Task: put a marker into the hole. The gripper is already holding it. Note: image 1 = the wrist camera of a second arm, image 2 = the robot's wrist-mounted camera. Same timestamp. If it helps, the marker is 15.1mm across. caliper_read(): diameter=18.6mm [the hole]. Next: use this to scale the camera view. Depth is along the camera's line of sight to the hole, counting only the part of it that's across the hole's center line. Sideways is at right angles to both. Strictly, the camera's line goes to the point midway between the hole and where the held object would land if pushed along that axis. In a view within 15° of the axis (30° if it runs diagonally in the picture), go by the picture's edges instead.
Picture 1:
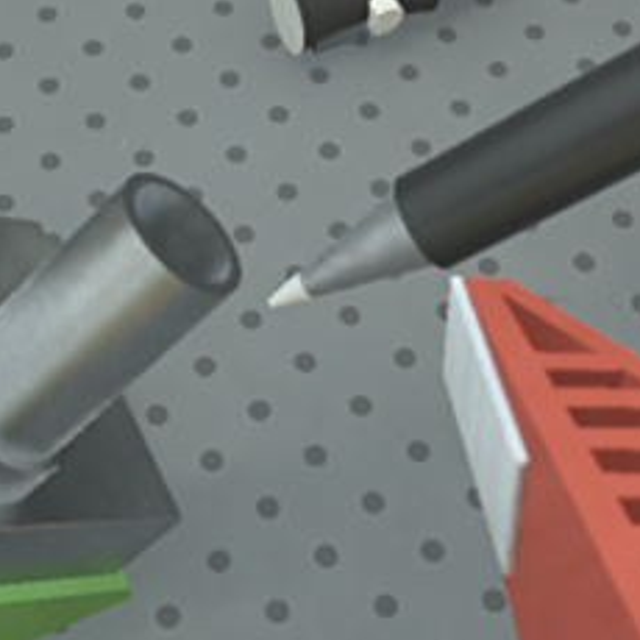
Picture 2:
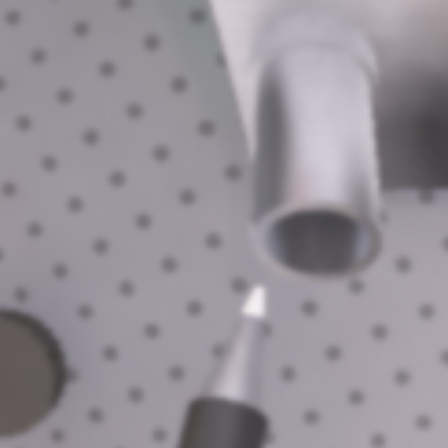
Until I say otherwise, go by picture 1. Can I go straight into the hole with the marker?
No. Tilt the marker's rear end 12° toward the top of the picture, pivoting on its leading end. Shift the marker 16.7 mm toward the top of the picture and 5.1 mm nearer to the camera. Then guide it straight in.
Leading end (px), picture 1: [271, 303]
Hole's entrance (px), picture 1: [183, 232]
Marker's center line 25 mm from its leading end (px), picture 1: [409, 230]
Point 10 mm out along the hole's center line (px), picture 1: [227, 190]
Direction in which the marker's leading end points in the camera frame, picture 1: [-0.75, 0.44, 0.49]
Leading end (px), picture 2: [259, 289]
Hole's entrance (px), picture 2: [317, 243]
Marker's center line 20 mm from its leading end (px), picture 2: [237, 379]
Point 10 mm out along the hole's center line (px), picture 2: [318, 285]
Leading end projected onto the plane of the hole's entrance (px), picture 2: [259, 288]
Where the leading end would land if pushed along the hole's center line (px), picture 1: [270, 304]
